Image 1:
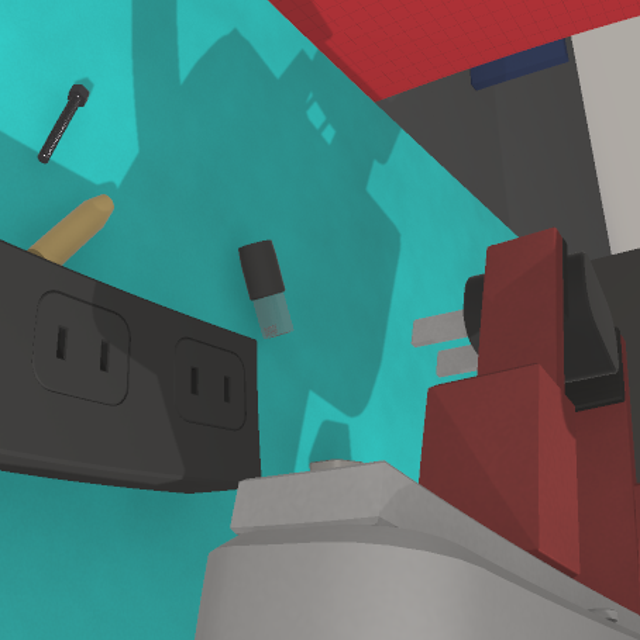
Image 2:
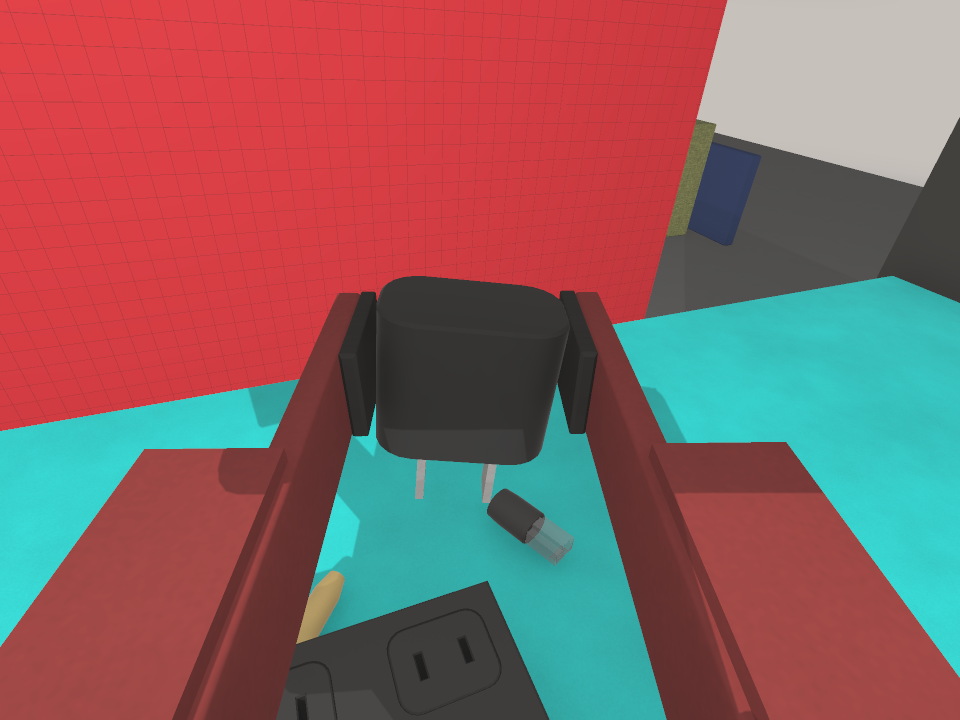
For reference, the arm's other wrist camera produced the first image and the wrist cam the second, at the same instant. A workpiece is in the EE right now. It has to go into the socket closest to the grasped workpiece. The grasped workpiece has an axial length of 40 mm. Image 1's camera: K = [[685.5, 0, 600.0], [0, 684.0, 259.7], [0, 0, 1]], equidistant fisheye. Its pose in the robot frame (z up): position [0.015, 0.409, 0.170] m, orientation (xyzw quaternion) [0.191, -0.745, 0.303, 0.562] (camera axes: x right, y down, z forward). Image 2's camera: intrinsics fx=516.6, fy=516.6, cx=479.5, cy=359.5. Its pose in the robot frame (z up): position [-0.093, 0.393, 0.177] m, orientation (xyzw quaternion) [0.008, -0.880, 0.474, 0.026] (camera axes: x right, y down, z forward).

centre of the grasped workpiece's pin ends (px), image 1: [425, 349]
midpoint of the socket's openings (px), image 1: [211, 385]
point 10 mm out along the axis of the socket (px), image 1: [236, 379]
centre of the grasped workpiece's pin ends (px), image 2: [452, 489]
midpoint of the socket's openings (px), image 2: [443, 657]
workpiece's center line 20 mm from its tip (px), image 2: [462, 408]
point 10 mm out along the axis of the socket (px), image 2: [444, 637]
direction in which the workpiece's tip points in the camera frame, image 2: [-0.11, 0.84, 0.53]
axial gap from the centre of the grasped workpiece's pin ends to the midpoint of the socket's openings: 68.3 mm
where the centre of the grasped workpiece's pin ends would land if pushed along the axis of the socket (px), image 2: [446, 667]
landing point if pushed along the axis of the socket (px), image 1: [210, 395]

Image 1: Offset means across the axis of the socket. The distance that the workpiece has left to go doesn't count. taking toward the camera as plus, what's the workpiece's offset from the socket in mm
+1.1 mm

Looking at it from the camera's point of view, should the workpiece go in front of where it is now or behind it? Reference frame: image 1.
behind

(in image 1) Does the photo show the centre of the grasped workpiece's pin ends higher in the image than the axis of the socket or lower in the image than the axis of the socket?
lower

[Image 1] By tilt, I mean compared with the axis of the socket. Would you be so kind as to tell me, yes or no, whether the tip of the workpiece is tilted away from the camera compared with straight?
No

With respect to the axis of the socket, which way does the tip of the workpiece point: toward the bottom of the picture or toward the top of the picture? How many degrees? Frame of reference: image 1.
up, 1 degree

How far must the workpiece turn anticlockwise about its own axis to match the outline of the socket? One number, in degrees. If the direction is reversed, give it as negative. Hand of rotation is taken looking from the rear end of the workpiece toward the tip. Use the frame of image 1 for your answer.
20

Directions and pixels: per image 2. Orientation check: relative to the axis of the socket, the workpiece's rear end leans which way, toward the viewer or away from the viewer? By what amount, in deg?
away, 1 degree

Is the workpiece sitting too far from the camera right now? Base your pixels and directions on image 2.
No

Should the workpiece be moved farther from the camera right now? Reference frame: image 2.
Yes
